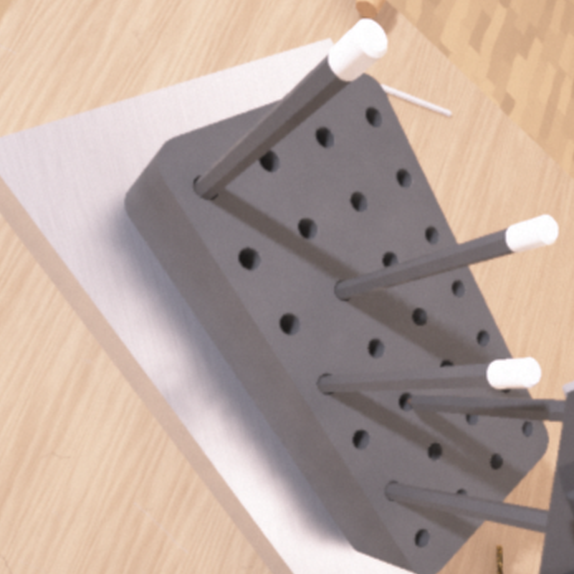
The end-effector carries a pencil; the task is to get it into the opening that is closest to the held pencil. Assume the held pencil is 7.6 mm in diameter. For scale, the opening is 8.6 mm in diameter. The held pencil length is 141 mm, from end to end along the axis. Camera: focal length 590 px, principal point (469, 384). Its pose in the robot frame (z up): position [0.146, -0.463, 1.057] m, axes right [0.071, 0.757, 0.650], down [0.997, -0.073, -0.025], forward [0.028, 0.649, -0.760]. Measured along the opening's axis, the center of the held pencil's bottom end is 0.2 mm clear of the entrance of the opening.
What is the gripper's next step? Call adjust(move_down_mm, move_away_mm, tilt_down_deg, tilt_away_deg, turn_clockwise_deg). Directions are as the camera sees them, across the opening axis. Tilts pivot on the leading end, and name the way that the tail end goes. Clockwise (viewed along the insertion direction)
adjust(0.1, -0.3, -2, 7, 0)
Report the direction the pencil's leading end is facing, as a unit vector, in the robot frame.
[-0.02, 0.12, -0.99]
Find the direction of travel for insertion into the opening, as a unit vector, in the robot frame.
[0.00, 0.00, -1.00]
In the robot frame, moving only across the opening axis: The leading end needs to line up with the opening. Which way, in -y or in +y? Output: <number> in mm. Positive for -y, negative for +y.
0.3
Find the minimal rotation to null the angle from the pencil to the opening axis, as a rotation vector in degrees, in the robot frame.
[-7, -1, 0]
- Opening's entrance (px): (406, 401)
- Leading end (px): (407, 401)
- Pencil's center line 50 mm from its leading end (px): (469, 405)
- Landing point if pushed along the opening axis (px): (407, 401)
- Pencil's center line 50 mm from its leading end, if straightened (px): (481, 401)
